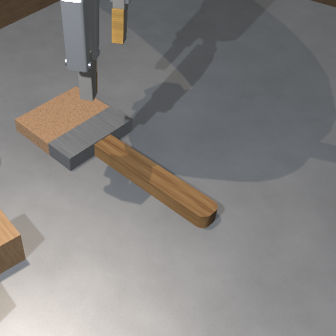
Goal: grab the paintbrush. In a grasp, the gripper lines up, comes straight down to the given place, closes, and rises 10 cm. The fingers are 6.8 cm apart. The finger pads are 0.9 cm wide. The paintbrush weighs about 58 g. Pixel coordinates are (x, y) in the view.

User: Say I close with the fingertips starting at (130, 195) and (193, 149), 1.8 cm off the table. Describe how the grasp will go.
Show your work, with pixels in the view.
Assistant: Way in: clear.
Between the pads: nothing. They close 0.6 cm short of it.
Answer: The fingers miss it, and close on air.
